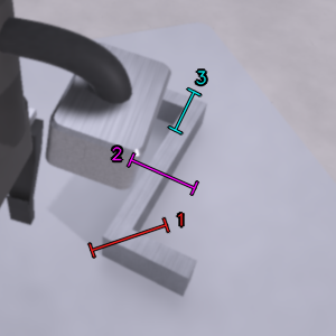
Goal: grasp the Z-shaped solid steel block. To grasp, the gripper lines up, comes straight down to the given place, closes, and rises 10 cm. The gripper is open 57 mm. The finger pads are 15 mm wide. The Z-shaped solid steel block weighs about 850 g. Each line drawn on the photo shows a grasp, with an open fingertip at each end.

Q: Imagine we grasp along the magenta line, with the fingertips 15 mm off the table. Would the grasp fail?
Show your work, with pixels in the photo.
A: Open fingertips: (131, 159) and (194, 188)
Way in: clear.
The fingers overlap it by 11 mm from their tips.
Width at the pads: 15 mm
Once gripped, the pads press on it head-on.
Weight: about 850 g
Center of mass: (159, 171), 2 mm horizontally from the middle of where it's gripped
The pads can hold that.
Answer: No
